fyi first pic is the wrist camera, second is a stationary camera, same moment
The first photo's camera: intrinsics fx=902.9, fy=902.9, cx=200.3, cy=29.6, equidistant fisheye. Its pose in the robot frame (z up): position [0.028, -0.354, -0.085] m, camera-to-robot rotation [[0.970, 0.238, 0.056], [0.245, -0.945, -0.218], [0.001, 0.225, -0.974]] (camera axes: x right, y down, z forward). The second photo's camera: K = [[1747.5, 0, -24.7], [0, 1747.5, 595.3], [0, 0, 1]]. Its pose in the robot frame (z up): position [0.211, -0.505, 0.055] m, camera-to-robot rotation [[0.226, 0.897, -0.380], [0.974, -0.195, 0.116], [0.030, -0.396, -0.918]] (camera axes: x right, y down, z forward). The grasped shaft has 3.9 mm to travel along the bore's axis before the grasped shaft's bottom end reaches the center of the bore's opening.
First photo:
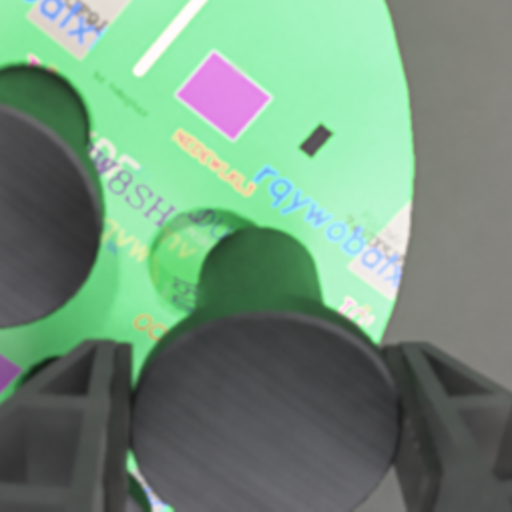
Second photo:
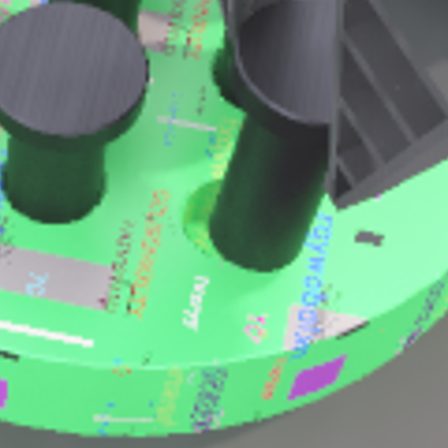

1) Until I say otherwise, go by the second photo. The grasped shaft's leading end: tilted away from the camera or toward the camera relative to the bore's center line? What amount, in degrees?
Toward, 7°

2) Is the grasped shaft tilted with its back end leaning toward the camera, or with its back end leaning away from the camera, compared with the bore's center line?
Away

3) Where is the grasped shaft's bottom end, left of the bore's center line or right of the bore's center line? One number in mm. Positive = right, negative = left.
4.4

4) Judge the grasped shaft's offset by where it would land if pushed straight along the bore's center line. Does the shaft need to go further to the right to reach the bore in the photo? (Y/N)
N

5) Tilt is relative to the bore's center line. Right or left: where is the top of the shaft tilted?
right

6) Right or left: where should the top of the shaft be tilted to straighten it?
left

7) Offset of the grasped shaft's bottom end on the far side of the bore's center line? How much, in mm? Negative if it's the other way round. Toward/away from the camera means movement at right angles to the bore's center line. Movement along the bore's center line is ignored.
-5.2

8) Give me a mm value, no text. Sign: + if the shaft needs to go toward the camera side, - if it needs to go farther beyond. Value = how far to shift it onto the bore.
-5.2
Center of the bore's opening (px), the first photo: [209, 267]
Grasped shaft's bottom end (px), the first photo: [258, 282]
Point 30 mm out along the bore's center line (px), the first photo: [211, 390]
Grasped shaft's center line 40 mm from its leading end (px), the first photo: [265, 434]
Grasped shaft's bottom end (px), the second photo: [255, 233]
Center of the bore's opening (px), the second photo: [233, 216]
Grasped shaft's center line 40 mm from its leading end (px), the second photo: [322, 60]
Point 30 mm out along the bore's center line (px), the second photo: [264, 104]
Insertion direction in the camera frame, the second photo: [-0.03, 0.40, 0.92]
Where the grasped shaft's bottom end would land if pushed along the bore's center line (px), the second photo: [251, 246]
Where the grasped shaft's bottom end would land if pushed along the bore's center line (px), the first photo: [257, 269]
